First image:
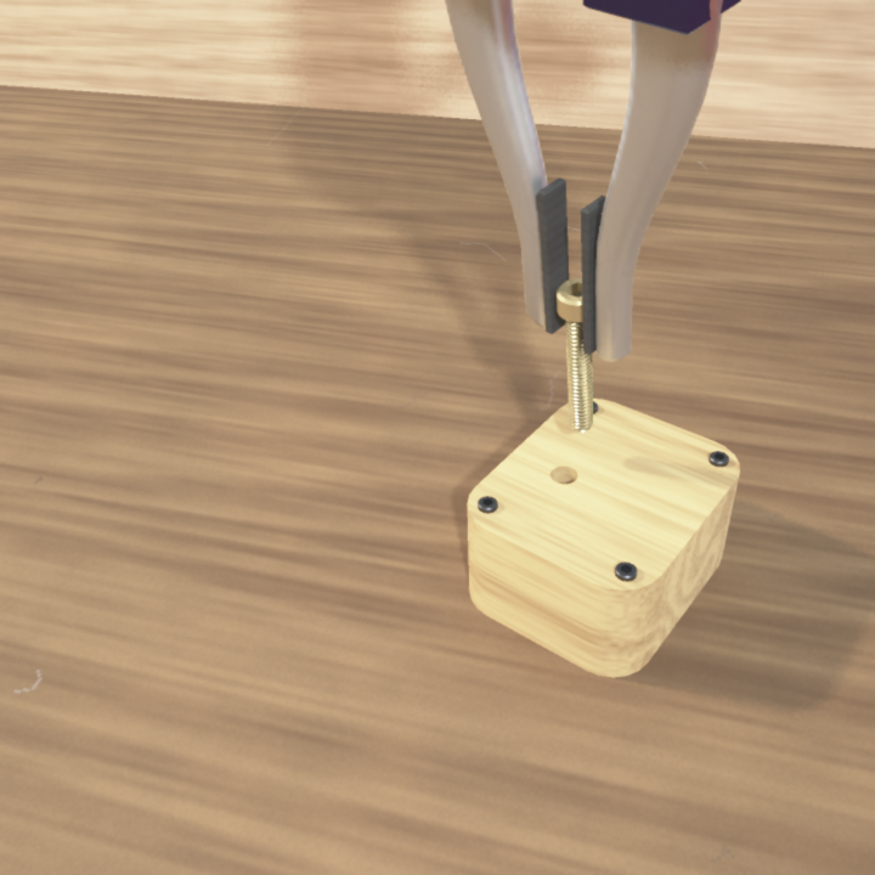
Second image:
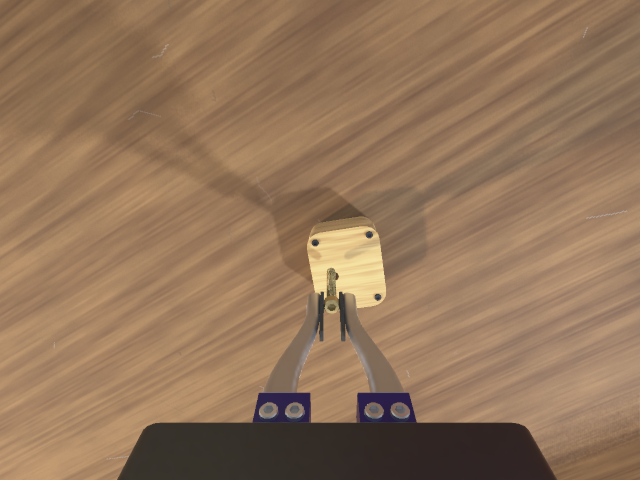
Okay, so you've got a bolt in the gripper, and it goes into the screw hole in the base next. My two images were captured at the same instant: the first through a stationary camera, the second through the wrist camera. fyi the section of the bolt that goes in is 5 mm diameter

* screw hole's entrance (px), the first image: (564,475)
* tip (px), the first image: (581,424)
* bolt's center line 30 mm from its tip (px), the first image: (578,310)
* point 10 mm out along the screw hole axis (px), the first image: (566,437)
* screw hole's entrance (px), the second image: (334,276)
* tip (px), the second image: (331,271)
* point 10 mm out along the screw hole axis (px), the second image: (333,283)
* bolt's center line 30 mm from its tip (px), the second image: (331,301)
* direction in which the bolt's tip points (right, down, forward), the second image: [0.00, -0.41, 0.91]
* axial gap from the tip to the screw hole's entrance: 9 mm
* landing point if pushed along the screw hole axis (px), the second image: (331,265)
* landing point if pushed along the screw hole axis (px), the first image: (579,456)
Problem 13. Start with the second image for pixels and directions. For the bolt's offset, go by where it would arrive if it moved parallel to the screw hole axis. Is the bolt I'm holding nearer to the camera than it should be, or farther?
It's nearer than it should be.
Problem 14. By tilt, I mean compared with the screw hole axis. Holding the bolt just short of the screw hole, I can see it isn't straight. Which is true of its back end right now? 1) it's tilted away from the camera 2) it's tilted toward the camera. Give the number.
1
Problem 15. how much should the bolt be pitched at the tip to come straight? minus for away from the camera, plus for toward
-8°
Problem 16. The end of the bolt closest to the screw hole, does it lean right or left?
It leans left.
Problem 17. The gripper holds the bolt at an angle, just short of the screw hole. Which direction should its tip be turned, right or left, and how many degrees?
Right, 2 degrees
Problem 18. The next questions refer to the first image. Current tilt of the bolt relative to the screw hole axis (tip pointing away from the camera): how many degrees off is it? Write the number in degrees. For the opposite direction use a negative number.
7
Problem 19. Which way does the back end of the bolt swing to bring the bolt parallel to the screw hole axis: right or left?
right
